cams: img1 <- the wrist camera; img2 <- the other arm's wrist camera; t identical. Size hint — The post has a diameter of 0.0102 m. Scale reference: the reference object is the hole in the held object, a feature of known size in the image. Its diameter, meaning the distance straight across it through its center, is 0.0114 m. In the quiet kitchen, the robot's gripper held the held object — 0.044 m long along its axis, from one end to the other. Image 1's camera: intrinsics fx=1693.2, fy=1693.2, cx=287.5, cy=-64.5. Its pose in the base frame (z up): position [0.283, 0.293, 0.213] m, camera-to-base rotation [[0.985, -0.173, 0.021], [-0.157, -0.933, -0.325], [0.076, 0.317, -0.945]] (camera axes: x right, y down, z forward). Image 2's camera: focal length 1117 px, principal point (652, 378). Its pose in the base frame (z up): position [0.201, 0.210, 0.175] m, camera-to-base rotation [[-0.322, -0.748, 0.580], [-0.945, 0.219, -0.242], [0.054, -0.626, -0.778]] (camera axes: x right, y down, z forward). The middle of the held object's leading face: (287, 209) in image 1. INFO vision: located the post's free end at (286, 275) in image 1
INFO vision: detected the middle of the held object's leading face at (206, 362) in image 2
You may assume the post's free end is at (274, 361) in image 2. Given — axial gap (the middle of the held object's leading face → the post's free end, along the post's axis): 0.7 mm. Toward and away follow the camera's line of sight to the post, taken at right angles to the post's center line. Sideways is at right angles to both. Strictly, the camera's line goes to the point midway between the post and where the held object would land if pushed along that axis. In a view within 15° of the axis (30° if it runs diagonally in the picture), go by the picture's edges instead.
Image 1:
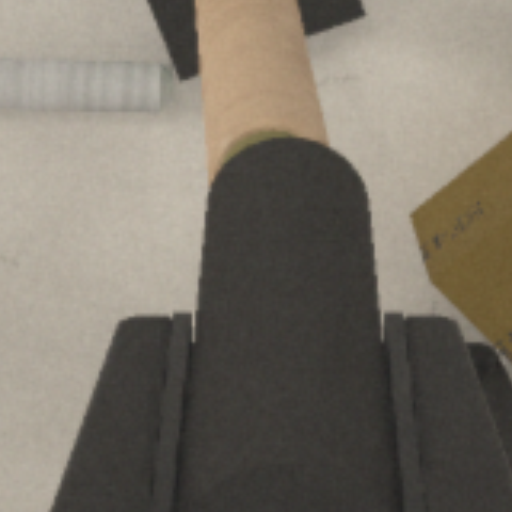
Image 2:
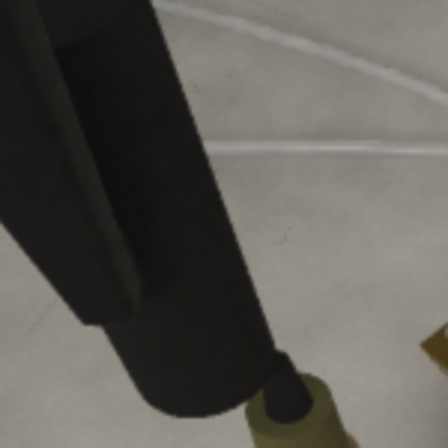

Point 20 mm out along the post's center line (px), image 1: (306, 410)
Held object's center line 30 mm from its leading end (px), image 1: (287, 418)
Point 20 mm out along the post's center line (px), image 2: (227, 217)
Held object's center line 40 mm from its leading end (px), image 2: (59, 41)
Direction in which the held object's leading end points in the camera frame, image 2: [-0.06, 0.57, 0.82]
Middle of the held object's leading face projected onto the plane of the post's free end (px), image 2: (207, 366)
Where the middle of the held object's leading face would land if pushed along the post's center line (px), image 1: (287, 206)
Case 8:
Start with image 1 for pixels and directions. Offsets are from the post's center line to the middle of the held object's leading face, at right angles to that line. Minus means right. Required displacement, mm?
1.0 mm
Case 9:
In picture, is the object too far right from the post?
Yes
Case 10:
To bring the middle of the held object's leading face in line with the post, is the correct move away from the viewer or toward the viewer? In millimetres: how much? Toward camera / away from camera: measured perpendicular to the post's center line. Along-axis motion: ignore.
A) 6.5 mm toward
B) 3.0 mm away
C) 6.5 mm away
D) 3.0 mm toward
C
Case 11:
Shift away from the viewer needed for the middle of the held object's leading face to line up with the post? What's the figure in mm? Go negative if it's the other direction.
6.5
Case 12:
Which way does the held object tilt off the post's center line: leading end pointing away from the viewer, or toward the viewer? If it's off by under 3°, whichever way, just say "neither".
neither
